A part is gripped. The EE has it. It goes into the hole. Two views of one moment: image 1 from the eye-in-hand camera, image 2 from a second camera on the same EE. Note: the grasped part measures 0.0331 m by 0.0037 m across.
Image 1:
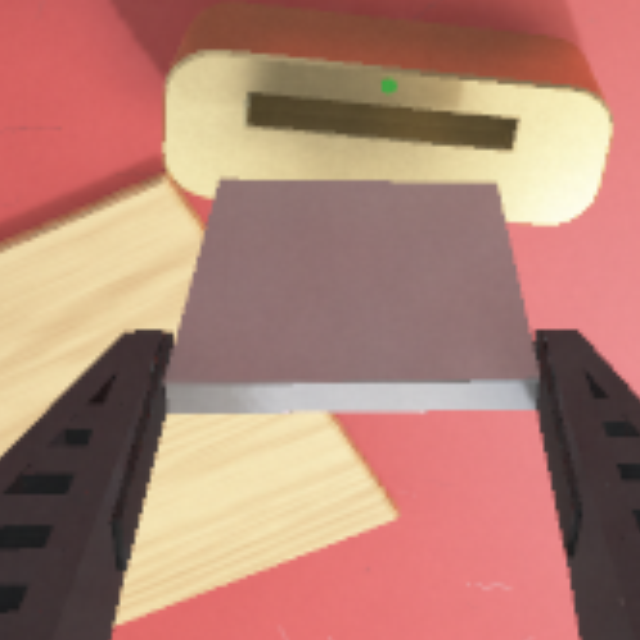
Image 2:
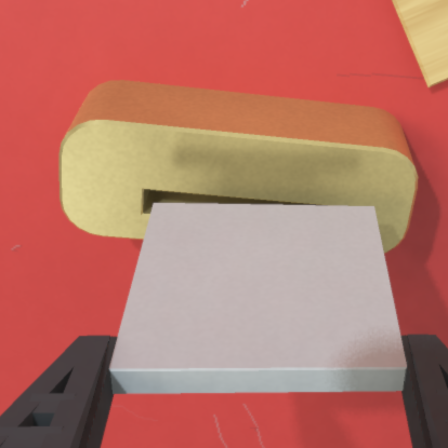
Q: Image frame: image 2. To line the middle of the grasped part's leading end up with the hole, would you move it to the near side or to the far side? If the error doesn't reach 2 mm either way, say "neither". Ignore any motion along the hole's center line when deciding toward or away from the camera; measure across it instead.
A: Far side
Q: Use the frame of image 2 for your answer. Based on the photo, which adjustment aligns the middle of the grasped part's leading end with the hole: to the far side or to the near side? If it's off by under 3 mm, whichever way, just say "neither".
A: Far side
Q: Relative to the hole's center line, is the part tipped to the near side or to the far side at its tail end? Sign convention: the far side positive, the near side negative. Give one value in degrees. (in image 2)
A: 1
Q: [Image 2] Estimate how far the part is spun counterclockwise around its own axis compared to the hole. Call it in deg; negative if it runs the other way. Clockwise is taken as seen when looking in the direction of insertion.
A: 5
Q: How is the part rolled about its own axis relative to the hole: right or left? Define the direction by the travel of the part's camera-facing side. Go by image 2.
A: Left
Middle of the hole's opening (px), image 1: (383, 122)
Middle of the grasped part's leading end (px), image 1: (360, 193)
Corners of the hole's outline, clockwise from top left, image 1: (248, 93), (518, 119), (512, 150), (246, 126)
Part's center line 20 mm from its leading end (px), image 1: (358, 294)
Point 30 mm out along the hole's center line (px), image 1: (386, 262)
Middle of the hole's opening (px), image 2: (248, 211)
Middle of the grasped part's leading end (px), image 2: (265, 214)
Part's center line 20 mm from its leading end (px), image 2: (263, 297)
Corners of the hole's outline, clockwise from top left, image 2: (143, 190), (352, 208), (348, 231), (142, 214)
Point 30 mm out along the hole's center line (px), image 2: (241, 331)
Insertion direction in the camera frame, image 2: [-0.09, -0.45, 0.89]
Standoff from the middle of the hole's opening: 9 mm
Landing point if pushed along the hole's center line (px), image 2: (266, 185)
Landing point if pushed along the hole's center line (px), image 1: (361, 156)
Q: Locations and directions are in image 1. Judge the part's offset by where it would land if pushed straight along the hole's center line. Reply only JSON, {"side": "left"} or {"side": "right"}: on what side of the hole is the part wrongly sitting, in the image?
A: {"side": "left"}
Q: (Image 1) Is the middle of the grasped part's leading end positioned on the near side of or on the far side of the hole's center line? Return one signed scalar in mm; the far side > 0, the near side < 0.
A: 5
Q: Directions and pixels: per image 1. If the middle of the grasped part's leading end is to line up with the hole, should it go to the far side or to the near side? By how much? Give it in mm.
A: Near side, 5 mm
